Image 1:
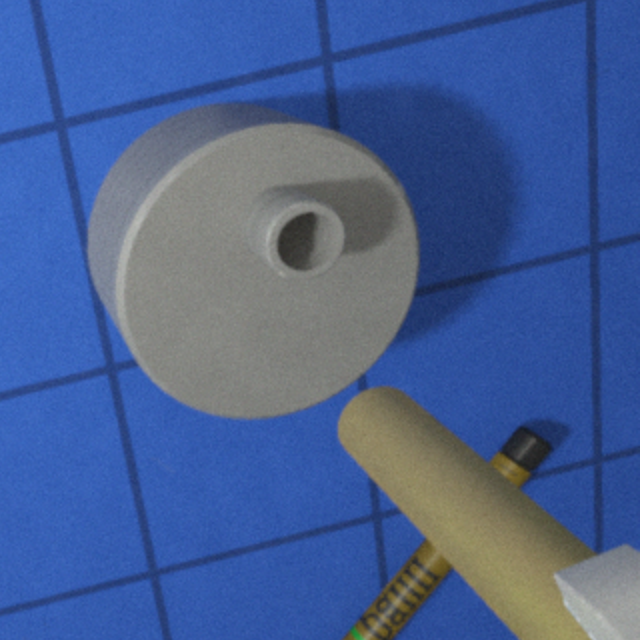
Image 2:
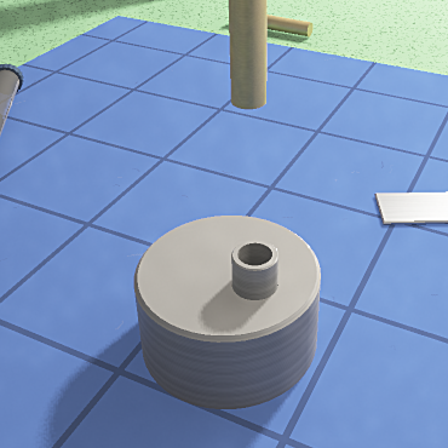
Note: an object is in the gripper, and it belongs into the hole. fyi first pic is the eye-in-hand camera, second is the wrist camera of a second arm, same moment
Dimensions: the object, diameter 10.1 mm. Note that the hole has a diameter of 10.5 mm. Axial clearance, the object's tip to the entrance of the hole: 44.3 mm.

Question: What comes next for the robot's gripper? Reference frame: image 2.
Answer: Move the object 1 mm right and 14 mm closer to the camera. Then guide it straight in.
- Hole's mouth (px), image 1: (306, 241)
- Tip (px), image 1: (377, 423)
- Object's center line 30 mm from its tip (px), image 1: (547, 586)
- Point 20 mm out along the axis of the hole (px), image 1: (364, 280)
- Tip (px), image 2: (248, 101)
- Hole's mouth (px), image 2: (254, 254)
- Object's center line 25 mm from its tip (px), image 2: (247, 16)
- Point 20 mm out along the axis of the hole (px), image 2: (254, 199)
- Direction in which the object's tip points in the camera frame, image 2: [-0.01, 0.86, 0.51]
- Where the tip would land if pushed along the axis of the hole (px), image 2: (250, 226)
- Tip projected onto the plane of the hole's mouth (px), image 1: (246, 297)
